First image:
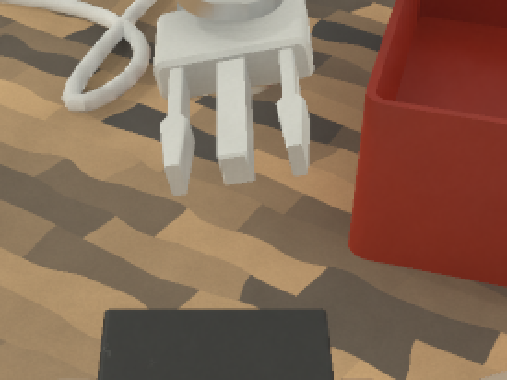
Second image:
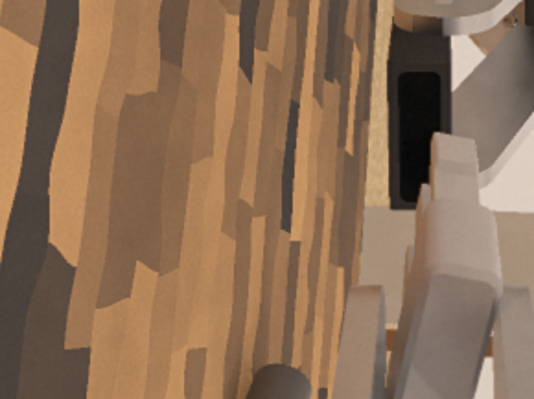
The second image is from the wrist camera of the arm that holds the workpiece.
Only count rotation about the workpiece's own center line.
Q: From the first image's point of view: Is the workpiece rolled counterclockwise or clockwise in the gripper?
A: counterclockwise
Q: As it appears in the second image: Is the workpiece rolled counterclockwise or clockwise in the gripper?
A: clockwise
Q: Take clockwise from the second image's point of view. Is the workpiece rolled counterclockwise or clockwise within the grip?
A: clockwise
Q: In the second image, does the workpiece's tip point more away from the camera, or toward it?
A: away
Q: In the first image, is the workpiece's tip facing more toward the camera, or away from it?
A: toward
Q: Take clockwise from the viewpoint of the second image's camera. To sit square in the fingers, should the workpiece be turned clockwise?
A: no
